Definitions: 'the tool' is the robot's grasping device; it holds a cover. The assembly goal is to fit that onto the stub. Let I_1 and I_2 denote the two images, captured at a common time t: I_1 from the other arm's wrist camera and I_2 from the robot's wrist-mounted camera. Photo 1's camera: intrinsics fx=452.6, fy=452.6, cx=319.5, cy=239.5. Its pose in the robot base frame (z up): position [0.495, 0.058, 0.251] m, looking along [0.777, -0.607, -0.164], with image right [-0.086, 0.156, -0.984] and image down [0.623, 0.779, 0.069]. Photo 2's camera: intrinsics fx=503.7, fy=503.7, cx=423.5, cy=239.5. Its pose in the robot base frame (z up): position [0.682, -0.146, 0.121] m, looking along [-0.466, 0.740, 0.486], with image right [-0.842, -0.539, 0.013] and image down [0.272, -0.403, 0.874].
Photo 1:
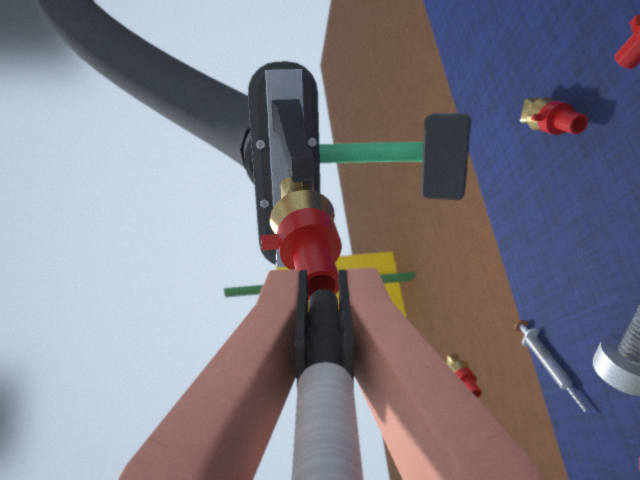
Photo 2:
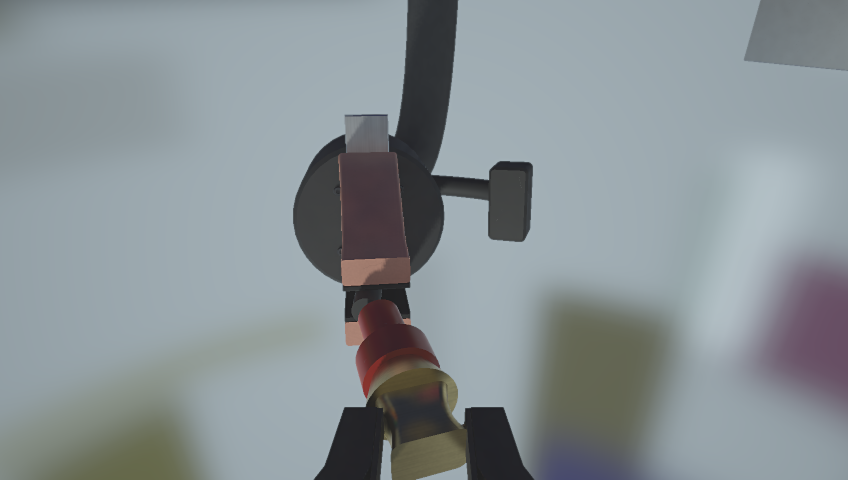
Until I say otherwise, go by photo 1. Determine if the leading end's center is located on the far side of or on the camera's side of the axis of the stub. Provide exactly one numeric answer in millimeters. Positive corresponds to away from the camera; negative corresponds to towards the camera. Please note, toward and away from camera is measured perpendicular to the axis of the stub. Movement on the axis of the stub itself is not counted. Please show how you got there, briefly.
Photo 1: leading end at (320, 286), stub at (323, 302)
Photo 2: leading end at (378, 316), stub at (365, 311)
Let g be the gap along the axis, d the offset away from photo 1's camera, and s the offset to the right in photo 1
s ≈ -0.9 mm
In photo 1 it looks 5.1 mm out along the axis: 0.48 g - 0.88 d - 0.01 s = 5.1
In photo 2 it looks 1.0 mm out along the axis: 0.46 g + 0.18 d - 0.87 s = 1.0
Solving: g = 2.3 mm, d = -4.6 mm
So: -4.6
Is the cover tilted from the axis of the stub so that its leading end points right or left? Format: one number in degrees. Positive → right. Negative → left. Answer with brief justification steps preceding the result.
Leading end at (320, 286)
50 mm back along its center line: (299, 207)
If it were straight, that would be at (320, 234)
The difference has a component of 19.2 px left
At about 2.33 px/mm, that's 19.2 / 2.33 = 8.2 mm
Its back end leans asin(8.2 / 50) = 9° that way, so its leading end points right
So: 9
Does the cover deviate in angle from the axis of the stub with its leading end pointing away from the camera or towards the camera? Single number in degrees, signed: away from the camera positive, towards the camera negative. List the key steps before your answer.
Leading end at (320, 286)
50 mm back along its center line: (299, 207)
If it were straight, that would be at (320, 234)
The difference has a component of 29.4 px towards the camera
At about 2.21 px/mm, that's 29.4 / 2.21 = 13.3 mm
Its back end leans asin(13.3 / 50) = 15° that way, so its leading end points away from the camera
So: 15
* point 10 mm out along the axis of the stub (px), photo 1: (323, 288)
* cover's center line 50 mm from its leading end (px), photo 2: (421, 430)
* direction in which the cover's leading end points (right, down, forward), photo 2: [-0.30, -0.46, 0.84]
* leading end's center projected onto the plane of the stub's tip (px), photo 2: (378, 313)
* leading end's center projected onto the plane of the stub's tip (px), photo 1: (320, 289)
